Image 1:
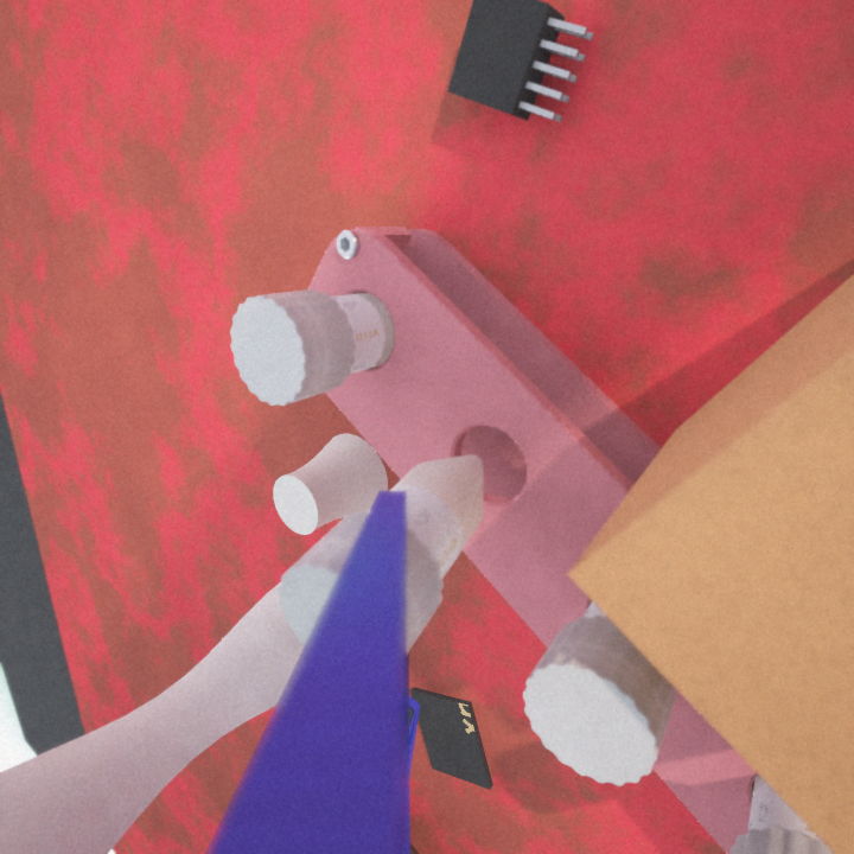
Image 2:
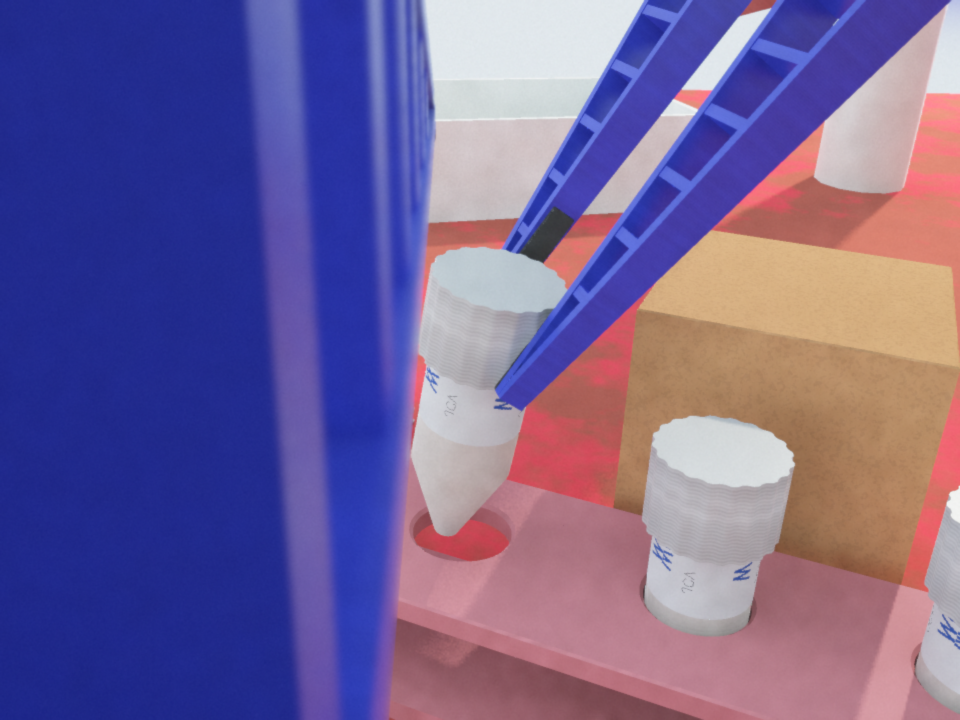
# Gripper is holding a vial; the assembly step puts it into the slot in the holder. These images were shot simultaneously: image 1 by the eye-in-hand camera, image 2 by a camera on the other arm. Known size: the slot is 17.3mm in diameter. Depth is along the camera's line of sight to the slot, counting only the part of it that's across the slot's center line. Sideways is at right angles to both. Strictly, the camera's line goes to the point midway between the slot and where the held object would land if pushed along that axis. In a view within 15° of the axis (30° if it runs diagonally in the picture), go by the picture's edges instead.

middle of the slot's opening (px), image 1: (487, 466)
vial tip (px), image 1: (474, 463)
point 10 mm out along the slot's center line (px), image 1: (462, 483)
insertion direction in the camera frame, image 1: [0.57, -0.28, 0.77]
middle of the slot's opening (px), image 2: (462, 529)
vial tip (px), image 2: (446, 528)
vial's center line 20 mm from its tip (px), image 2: (466, 435)
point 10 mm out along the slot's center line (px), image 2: (464, 480)
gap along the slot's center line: 1 mm
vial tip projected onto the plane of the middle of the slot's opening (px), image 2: (446, 530)
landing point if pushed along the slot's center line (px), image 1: (475, 462)
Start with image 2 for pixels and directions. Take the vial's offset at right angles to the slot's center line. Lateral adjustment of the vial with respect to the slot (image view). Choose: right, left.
Right
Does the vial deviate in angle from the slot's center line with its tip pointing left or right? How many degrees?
8.0° left
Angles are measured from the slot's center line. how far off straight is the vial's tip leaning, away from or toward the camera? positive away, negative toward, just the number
+5.5°
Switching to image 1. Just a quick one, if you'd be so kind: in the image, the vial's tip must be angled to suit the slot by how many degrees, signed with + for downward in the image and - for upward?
+9.7°
